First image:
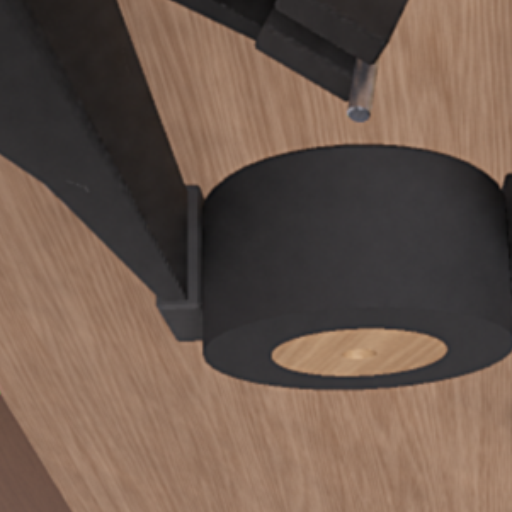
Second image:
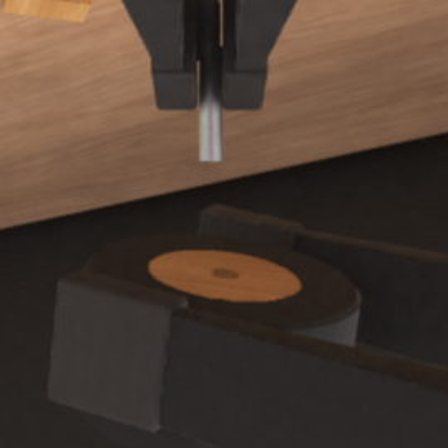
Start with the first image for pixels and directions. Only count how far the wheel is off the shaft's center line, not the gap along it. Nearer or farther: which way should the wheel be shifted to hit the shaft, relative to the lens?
Farther
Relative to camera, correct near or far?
Far
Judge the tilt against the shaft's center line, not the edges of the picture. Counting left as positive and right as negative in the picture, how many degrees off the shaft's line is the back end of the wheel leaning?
-10°
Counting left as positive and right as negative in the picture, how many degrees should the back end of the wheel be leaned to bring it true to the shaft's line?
10°
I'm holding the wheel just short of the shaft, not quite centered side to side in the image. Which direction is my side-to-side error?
Rightward.
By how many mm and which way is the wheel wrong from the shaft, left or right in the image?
1.4 mm right
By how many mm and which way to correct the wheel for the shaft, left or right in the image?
1.4 mm left
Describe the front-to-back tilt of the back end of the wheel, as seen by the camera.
Leaning away from the camera
